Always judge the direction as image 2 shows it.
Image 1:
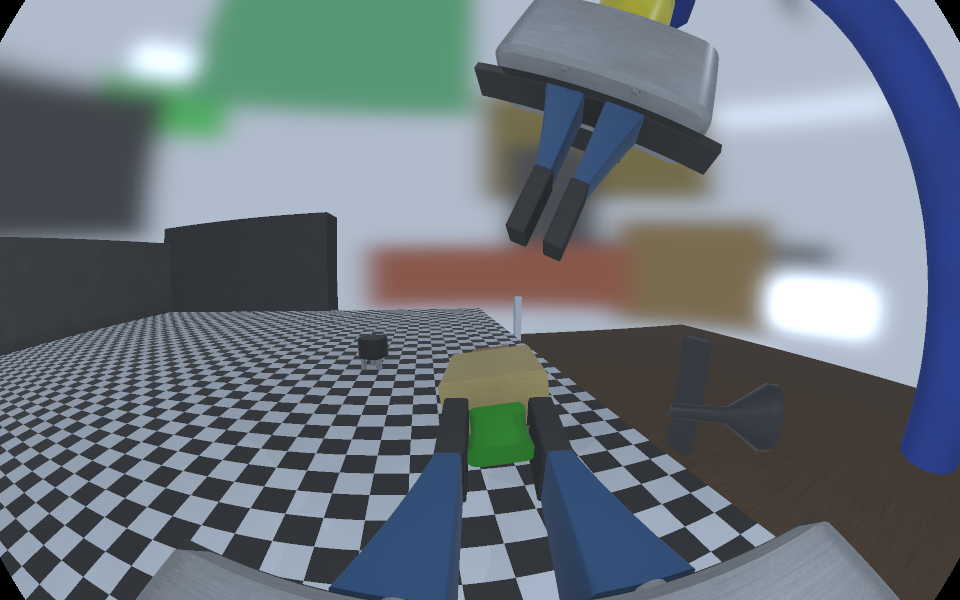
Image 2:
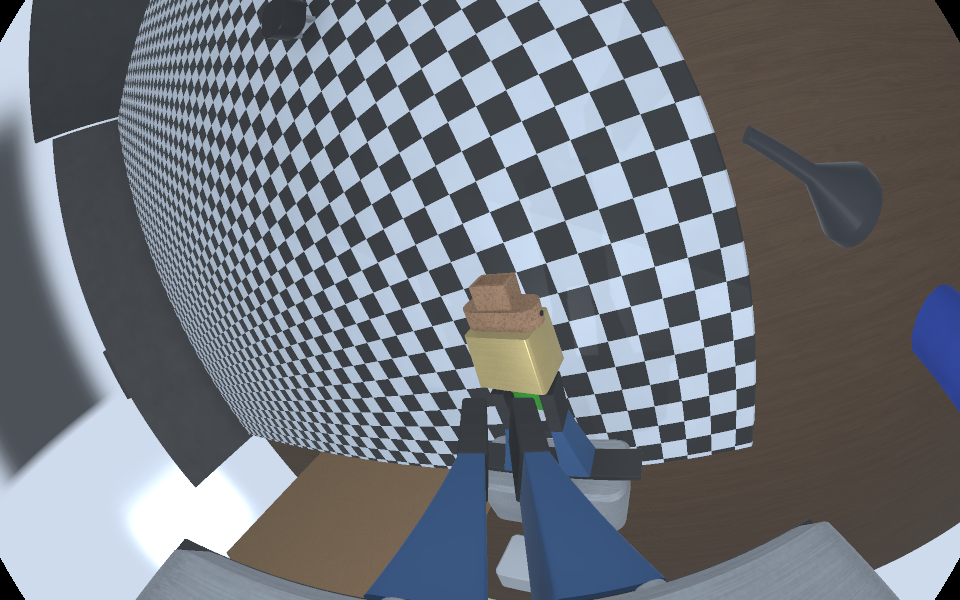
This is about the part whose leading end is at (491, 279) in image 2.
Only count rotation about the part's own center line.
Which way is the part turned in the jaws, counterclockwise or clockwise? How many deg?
clockwise, 8 degrees
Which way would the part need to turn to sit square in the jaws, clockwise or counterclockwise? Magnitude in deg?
counterclockwise, 8 degrees
